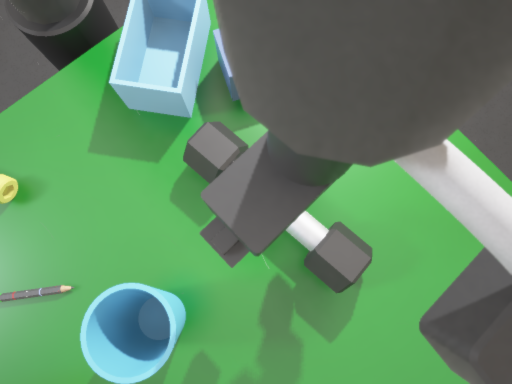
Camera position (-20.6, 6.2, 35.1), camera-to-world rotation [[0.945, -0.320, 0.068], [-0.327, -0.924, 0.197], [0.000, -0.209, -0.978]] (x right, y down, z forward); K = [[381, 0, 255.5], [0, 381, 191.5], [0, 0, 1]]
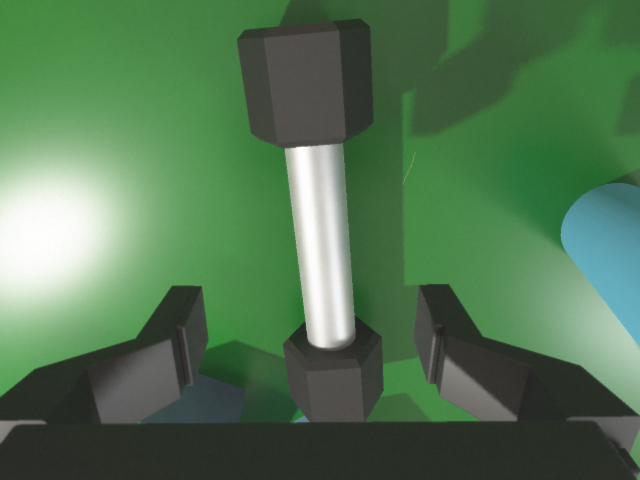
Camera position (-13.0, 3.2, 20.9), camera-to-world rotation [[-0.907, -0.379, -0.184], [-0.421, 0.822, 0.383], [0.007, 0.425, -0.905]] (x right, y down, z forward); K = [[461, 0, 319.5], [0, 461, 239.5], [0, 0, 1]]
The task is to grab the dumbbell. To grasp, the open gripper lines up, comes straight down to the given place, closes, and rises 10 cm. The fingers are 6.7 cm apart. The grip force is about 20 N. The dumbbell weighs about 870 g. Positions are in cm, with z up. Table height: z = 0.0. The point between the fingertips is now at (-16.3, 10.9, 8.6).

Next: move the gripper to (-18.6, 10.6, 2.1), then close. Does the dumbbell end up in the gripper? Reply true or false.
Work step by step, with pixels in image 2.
Open fingertips: (288, 245) and (435, 245)
Their height above the table: 2.1 cm
Way in: clear.
The fingers overlap it by 1.3 cm from their tips.
Width at the pads: 2.4 cm
Once gripped, the pads press on it head-on.
Weight: about 870 g
Center of mass: (323, 245), 0.1 cm horizontally from the middle of where it's gripped
The pads can hold that.
Answer: true

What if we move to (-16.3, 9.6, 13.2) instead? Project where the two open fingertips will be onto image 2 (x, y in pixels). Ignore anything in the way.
(178, 390) and (484, 388)

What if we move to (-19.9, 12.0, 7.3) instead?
(296, 349) and (478, 348)

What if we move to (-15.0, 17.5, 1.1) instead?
(172, 320) and (302, 319)

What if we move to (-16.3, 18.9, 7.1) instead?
(150, 441) and (311, 440)

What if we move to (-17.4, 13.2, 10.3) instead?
(204, 415) and (421, 413)

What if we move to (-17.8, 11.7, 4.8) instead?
(255, 288) and (420, 287)

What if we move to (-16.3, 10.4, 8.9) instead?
(208, 308) and (425, 306)

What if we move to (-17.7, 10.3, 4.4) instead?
(265, 255) and (432, 254)
